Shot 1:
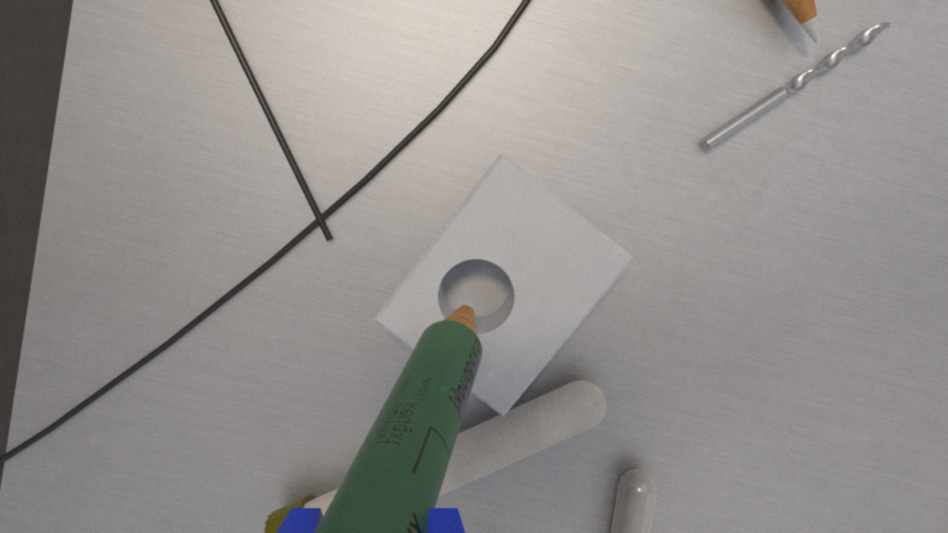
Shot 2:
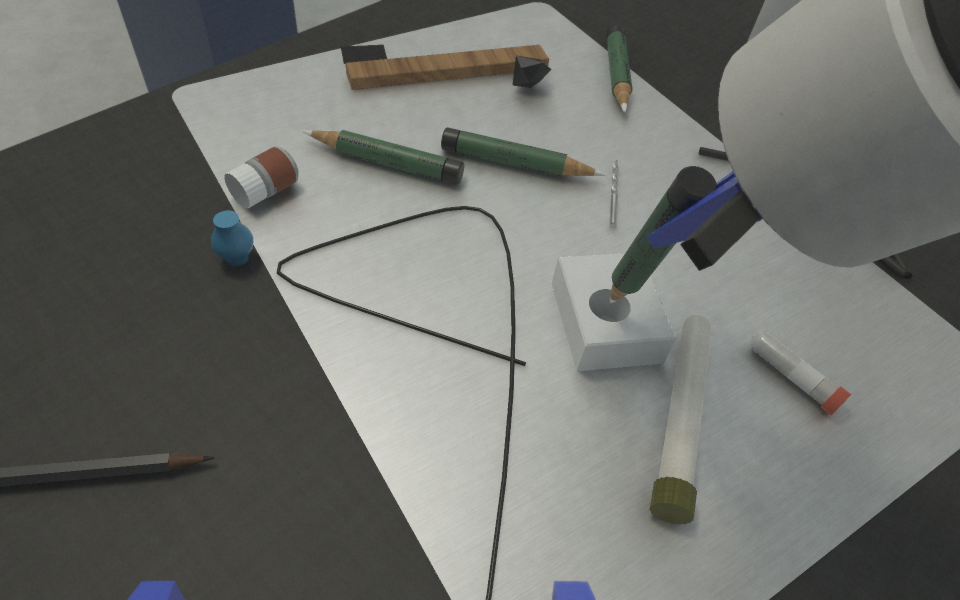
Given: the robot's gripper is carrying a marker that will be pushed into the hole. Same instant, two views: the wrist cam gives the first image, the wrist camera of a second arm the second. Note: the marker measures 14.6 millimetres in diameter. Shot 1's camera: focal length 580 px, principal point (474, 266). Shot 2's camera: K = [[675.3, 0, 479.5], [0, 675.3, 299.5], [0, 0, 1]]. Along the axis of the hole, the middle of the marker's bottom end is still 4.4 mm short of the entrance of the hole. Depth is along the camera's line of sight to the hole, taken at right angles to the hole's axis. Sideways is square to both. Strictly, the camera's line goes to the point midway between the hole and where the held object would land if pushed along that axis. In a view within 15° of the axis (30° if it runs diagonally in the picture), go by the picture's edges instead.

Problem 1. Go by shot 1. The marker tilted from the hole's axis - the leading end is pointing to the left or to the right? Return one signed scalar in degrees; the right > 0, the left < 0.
+10
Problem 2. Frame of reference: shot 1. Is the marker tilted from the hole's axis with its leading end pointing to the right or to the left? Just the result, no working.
right
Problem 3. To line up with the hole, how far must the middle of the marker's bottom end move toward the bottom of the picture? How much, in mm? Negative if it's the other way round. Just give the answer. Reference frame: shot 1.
-0.5
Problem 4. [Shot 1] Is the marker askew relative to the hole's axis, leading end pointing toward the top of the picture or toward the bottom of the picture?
up
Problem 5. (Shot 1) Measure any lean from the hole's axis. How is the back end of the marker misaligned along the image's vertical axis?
Tilted down
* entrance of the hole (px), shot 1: (476, 297)
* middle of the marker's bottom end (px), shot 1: (470, 302)
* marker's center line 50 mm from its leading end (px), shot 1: (424, 411)
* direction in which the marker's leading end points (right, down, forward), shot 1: [0.17, -0.35, 0.92]
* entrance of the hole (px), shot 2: (609, 305)
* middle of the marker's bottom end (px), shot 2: (610, 302)
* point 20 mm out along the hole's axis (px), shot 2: (619, 278)
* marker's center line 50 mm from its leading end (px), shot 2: (644, 255)
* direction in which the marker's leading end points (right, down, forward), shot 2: [-0.11, 0.40, 0.91]
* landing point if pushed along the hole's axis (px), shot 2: (608, 307)
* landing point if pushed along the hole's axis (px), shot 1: (470, 298)
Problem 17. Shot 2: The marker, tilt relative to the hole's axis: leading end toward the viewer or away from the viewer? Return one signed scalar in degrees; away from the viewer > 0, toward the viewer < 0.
+14
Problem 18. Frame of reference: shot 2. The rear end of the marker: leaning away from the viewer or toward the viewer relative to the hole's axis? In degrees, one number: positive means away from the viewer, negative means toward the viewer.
-14
